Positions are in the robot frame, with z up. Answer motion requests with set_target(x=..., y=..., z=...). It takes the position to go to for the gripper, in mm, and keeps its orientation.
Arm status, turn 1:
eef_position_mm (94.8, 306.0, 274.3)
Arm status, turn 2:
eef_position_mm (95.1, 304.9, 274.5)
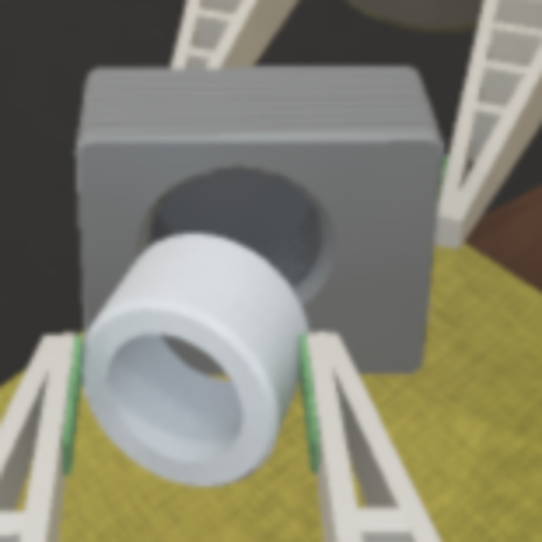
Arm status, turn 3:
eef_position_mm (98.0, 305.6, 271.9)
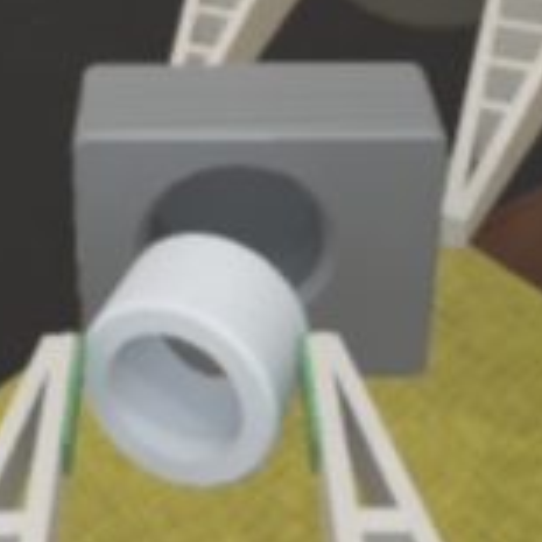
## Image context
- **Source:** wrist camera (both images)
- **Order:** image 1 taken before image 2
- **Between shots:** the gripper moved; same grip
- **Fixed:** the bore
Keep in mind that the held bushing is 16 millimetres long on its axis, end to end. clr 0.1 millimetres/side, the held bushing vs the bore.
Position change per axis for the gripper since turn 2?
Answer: (2.9, 0.7, -2.6)
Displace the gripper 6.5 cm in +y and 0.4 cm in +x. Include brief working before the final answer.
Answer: Now at (98.0, 305.6, 271.9)
Move by (4.0, 65.0, 0.0)
x: 98.0 + 4.0 = 102.0
y: 305.6 + 65.0 = 370.6
z: 271.9 + 0.0 = 271.9
=> set_target(x=102.0, y=370.6, z=271.9)
